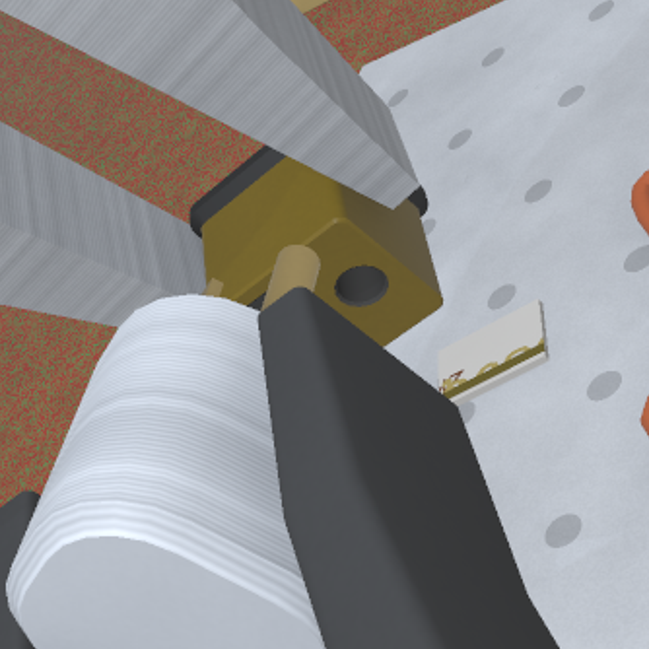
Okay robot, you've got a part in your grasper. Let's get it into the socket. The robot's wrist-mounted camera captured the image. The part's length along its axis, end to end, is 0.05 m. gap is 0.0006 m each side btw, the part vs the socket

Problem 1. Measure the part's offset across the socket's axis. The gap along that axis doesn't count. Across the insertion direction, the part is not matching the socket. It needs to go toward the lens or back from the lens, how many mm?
Back from the lens, 15.4 mm.
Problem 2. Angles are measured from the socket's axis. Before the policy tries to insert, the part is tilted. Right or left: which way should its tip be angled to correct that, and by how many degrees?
Left, 16 degrees
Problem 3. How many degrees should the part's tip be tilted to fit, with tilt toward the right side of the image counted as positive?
-16°
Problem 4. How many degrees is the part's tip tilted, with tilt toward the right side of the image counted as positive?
16°
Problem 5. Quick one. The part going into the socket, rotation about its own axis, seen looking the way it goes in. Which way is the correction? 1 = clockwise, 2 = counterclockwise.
1
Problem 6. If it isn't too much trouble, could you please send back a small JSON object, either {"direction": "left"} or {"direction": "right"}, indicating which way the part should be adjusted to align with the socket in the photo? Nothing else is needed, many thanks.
{"direction": "right"}
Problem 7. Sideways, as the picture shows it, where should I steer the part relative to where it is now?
Further right
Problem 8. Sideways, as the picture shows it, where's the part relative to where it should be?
Too far left
